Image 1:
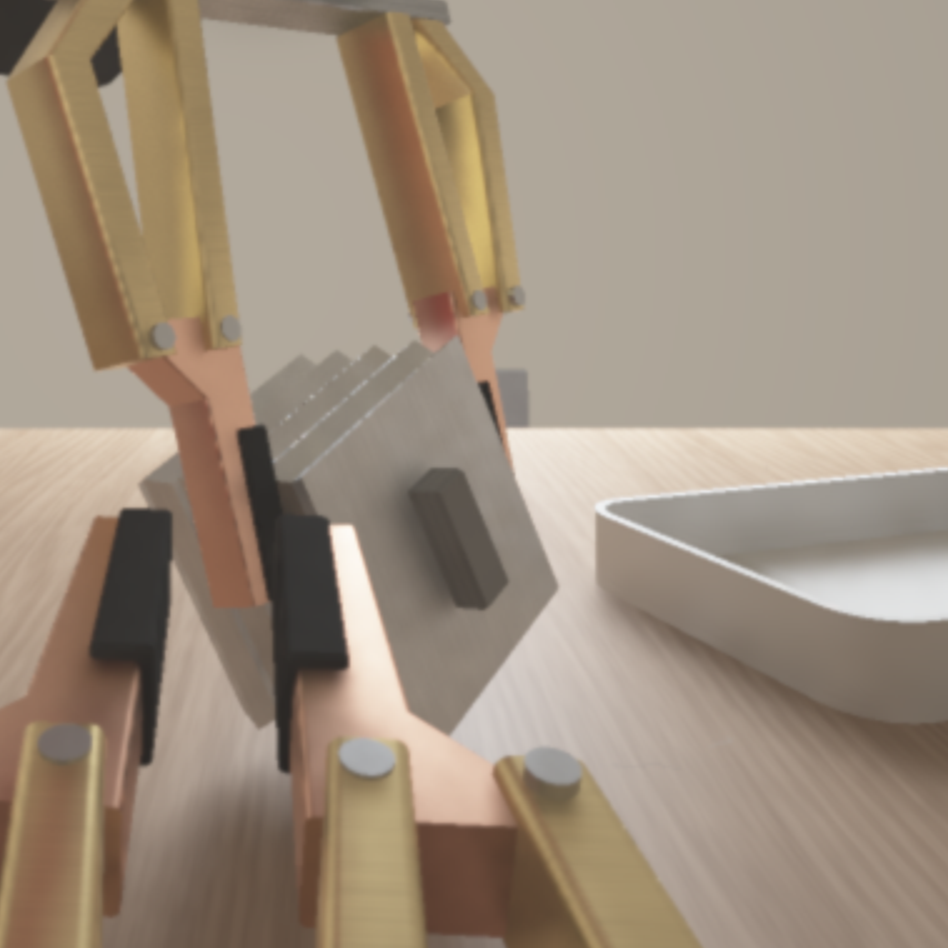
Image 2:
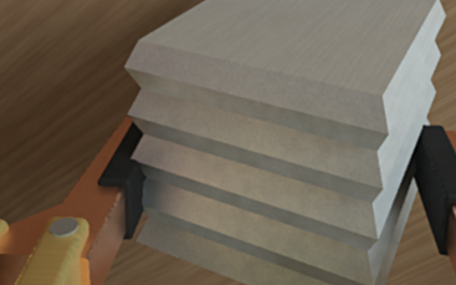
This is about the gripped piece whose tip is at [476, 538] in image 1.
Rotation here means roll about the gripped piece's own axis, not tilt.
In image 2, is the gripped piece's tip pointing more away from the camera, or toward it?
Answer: Away

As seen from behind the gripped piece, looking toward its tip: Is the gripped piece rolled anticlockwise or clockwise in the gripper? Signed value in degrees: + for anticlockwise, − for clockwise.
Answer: -22

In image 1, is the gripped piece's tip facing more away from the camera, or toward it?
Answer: Toward

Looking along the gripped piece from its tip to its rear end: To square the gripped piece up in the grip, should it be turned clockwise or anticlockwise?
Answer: Clockwise
